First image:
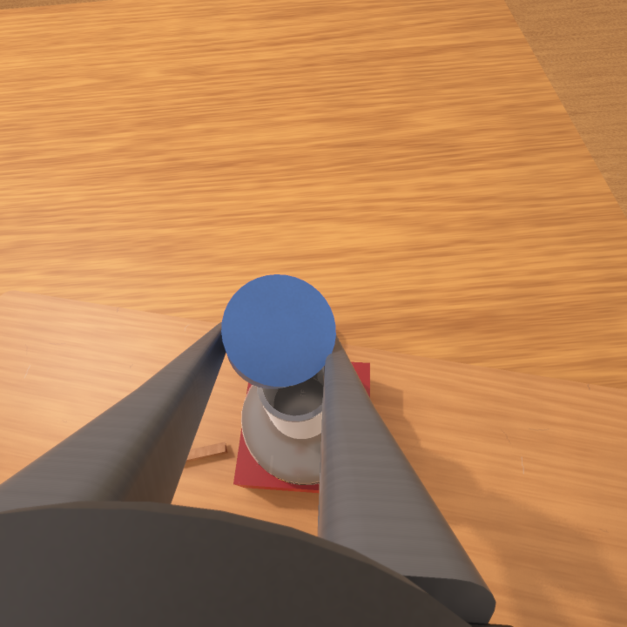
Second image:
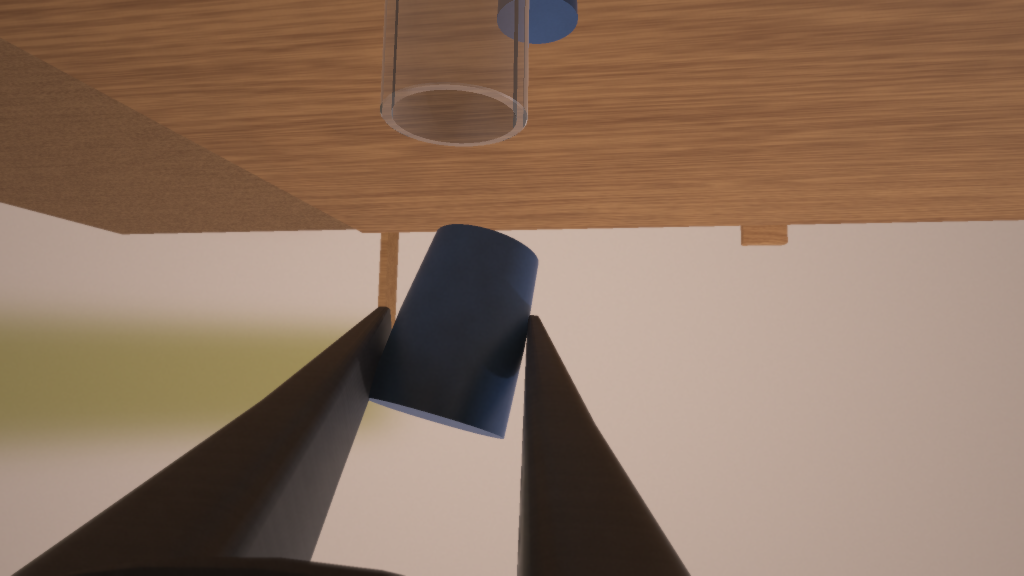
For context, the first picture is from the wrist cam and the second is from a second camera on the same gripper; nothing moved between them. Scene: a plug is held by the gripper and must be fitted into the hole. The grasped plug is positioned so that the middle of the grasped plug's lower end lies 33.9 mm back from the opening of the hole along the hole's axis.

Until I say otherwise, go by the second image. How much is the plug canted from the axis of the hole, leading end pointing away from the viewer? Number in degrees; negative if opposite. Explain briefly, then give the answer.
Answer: If it were straight, the plug would be seen about 79° from end-on
It's seen about 69° from end-on
Its rear end leans 79 - 69 = 10° toward the viewer, so its leading end points away from the viewer
Answer: +10
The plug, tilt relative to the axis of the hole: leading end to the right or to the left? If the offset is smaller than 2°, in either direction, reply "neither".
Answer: right
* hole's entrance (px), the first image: [296, 380]
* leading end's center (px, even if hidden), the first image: [266, 352]
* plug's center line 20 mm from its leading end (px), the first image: [272, 343]
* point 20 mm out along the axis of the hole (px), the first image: [292, 366]
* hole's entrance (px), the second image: [454, 119]
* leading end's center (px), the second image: [487, 249]
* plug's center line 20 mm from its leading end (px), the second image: [463, 324]
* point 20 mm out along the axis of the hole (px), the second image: [452, 195]
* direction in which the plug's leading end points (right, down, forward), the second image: [0.27, -0.92, 0.29]
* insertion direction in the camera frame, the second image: [0.02, -0.99, 0.11]
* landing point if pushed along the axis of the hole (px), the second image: [489, 120]
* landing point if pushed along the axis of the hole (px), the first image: [277, 379]
